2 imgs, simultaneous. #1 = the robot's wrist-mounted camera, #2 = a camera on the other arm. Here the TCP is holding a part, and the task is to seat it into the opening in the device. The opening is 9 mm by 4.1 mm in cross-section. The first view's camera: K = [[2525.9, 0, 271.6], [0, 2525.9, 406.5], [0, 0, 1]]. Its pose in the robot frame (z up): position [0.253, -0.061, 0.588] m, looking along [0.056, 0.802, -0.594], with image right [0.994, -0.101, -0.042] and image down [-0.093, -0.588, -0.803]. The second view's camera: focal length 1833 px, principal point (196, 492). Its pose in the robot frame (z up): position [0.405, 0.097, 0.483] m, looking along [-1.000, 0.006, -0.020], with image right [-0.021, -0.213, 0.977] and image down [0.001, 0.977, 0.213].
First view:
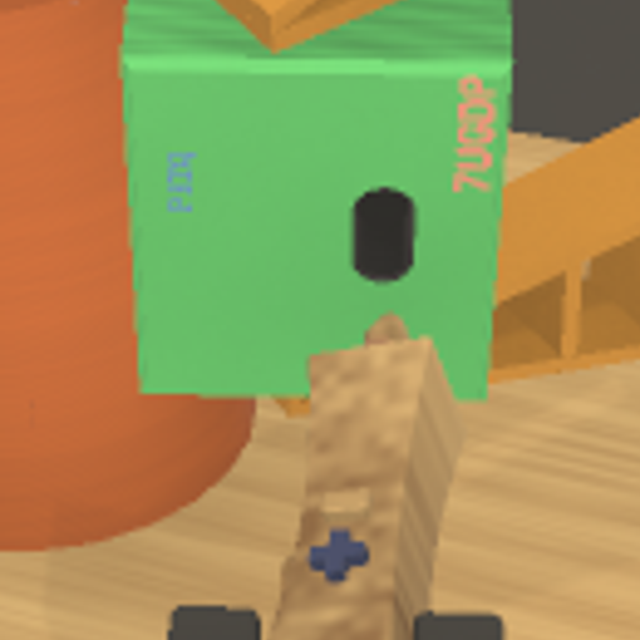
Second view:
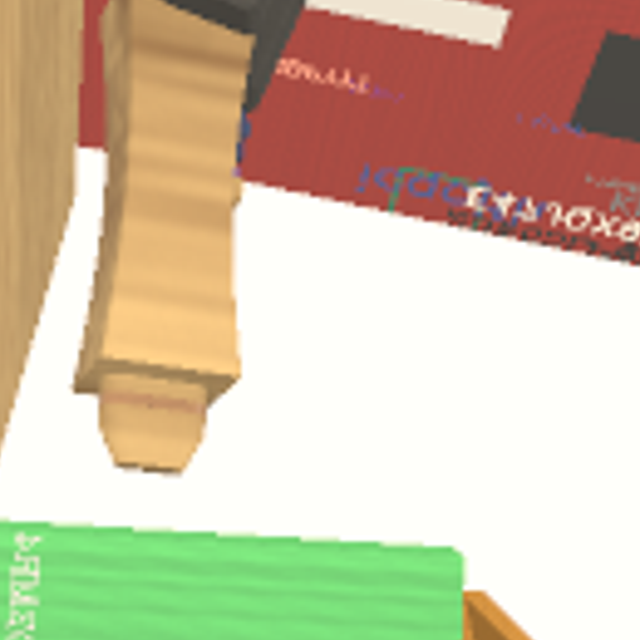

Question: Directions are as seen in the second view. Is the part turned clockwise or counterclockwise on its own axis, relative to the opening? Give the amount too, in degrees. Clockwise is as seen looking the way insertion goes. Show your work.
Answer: Across its leading end, its midline runs from (115, 464) to (182, 473)
Matched to the opening, that would run from (114, 467) to (183, 470)
So it's rolled about 18° counterclockwise
So: counterclockwise, 18°
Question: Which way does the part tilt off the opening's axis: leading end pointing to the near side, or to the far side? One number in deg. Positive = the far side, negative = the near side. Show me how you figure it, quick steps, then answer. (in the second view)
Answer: Leading end at (148, 468)
30 mm back along its center line: (175, 84)
If it were straight, that would be at (176, 68)
The difference has a component of 14.1 px to the far side
At about 4.84 px/mm, that's 14.1 / 4.84 = 2.9 mm
Its tail end leans asin(2.9 / 30) = 6° that way, so its leading end points to the near side
So: -6
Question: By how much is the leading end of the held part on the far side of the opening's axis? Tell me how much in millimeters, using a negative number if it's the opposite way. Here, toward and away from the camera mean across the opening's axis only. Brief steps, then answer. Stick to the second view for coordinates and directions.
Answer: The second view: leading end at (148, 468), opening at (225, 546)
The first view: leading end at (396, 337), opening at (383, 236)
Let g be the gap along the axis, d the offset away from the second view's camera, and s the offset to the right in the second view
s ≈ -5.8 mm
In the second view it looks 5.2 mm out along the axis: 0.99 g - 0.11 d = 5.2
In the first view it looks 1.1 mm across the axis (right is positive): -1.0 d - 0.02 s = 1.1
Solving: g = 5.1 mm, d = -1.0 mm
So: -1.0
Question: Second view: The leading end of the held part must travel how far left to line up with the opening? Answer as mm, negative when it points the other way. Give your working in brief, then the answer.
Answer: Leading end at (148, 468), opening at (225, 546)
Gap along the axis ≈ 5.1 mm
Pushed straight in, it lands at (144, 540)
Its miss has a component of 81.4 px left
Scale that way ≈ 13.98 px/mm
Offset = 81.4 / 13.98 = 5.8 mm
So: -5.8
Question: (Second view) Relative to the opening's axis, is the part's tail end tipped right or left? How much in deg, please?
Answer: 0°
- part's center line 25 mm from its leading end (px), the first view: (362, 583)
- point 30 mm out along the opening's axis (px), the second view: (250, 144)
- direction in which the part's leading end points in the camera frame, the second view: [-0.06, 0.97, -0.23]
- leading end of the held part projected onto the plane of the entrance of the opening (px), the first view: (396, 291)
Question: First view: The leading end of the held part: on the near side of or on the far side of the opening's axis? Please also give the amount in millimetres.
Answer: far side, 5.8 mm
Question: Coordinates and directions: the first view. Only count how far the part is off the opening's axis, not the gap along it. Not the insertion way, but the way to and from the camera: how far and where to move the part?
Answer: 5.8 mm closer to the camera
